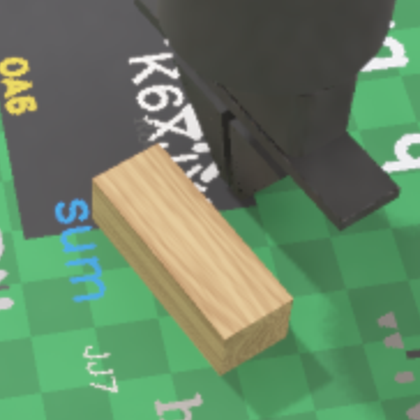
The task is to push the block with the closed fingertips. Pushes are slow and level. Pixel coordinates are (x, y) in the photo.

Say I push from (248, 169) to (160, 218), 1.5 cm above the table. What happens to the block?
It slides, and turns counterclockwise by about 30° (seen from above).
